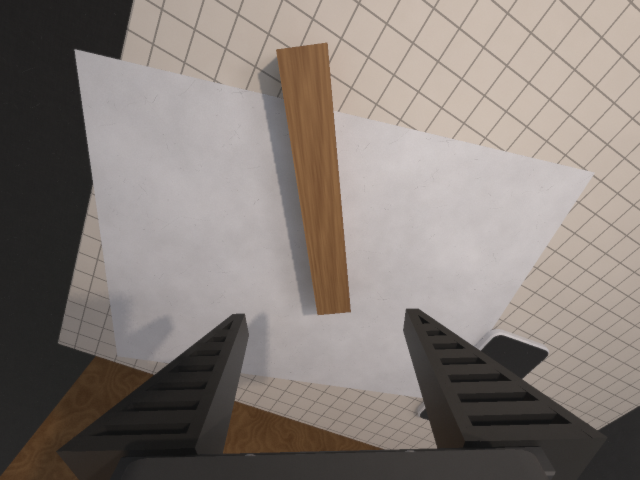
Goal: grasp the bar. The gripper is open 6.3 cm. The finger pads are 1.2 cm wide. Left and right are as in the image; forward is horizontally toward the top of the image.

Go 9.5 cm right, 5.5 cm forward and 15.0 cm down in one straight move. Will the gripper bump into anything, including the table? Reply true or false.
true
